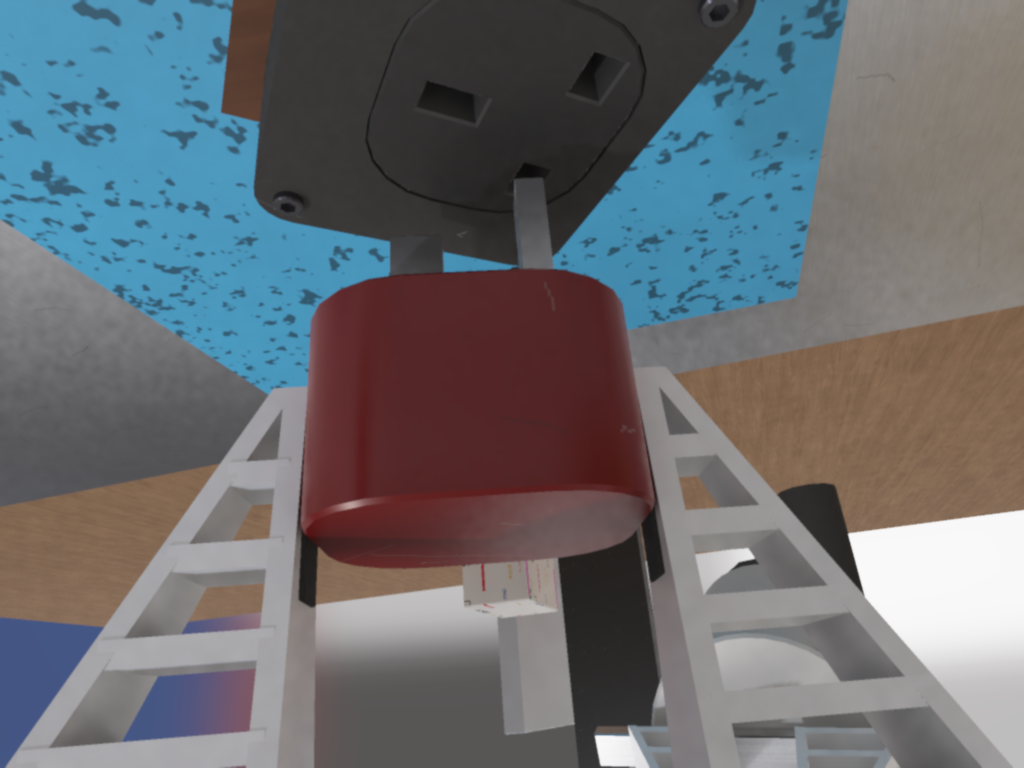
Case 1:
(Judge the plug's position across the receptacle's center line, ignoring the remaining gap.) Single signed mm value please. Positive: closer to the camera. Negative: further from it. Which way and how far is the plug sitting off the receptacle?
-15.6

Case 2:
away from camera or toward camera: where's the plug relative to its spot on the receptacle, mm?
away from camera, 15.6 mm

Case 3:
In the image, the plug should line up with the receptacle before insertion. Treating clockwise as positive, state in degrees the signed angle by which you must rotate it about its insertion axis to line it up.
+23°

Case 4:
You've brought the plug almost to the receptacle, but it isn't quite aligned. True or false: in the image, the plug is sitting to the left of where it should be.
True

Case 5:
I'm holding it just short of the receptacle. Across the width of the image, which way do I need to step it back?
To the right.

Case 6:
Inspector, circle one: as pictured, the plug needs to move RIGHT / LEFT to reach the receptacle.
Right
